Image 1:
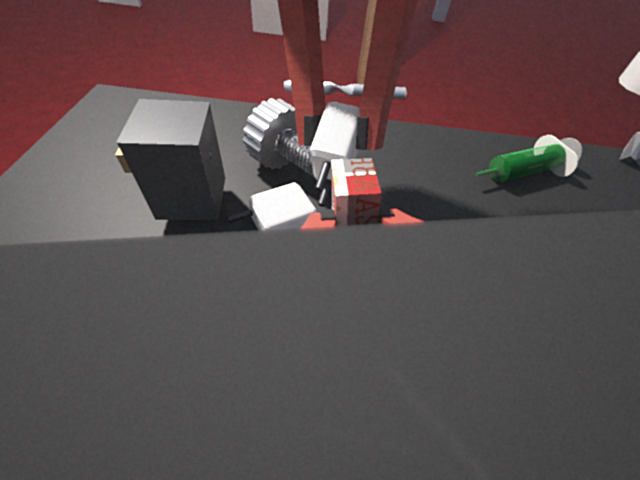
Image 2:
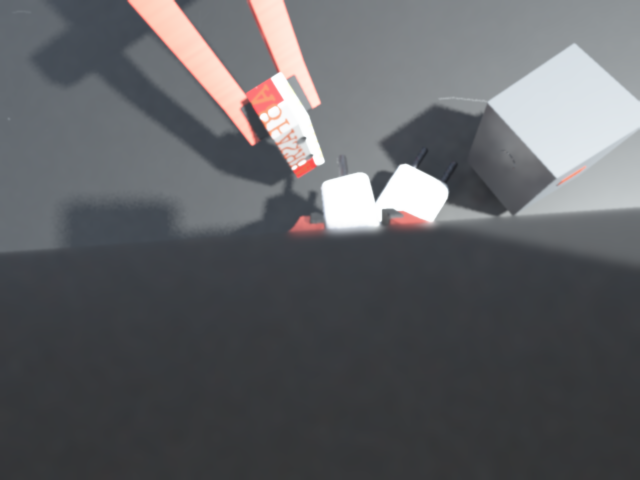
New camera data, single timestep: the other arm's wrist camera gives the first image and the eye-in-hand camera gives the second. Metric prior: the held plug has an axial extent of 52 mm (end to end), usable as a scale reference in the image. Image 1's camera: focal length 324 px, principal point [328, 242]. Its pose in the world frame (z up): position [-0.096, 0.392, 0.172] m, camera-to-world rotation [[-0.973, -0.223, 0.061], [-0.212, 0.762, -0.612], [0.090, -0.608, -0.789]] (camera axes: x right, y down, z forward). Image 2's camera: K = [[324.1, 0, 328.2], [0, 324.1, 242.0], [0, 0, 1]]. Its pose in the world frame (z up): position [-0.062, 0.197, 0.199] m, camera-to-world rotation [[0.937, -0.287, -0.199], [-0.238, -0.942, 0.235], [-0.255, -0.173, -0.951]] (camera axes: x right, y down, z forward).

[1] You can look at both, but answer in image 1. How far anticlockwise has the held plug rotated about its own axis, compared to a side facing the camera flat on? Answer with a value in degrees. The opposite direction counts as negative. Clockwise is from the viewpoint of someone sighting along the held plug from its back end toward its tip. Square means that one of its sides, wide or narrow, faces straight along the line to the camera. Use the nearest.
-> -12
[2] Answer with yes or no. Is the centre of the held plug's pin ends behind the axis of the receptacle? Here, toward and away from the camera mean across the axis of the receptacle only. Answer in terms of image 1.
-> Yes
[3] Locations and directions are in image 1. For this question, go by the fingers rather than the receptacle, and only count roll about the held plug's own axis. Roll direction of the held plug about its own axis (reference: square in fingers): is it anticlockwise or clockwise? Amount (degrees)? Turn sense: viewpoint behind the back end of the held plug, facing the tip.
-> 15 deg anticlockwise
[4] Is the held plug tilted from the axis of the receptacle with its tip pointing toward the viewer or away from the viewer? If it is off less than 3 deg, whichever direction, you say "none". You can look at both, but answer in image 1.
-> Away
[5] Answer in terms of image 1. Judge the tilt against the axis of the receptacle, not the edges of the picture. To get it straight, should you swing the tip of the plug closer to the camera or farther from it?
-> closer
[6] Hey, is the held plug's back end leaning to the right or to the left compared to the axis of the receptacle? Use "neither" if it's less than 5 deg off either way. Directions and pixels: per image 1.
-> Right
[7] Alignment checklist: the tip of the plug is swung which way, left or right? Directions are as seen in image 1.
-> left
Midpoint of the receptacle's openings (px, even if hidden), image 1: [345, 201]
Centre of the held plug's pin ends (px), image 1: [319, 198]
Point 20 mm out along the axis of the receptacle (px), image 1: [341, 176]
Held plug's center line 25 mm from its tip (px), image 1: [333, 159]
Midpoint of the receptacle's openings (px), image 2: [306, 149]
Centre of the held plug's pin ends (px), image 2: [346, 171]
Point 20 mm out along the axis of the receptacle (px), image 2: [326, 183]
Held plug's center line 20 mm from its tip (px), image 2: [350, 201]
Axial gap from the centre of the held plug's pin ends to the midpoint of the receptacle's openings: 16.2 mm
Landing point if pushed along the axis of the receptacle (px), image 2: [329, 145]
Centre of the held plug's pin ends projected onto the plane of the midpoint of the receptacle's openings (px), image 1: [321, 218]
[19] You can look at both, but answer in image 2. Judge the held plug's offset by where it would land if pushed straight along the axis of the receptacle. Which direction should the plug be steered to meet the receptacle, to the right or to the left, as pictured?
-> It should be steered to the left.
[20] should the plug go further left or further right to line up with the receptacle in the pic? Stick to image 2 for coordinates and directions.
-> further left
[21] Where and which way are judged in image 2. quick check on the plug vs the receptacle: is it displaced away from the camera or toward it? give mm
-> away from the camera, 11.5 mm
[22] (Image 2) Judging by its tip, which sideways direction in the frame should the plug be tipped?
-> Left
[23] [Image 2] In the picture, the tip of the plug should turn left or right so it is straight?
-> left
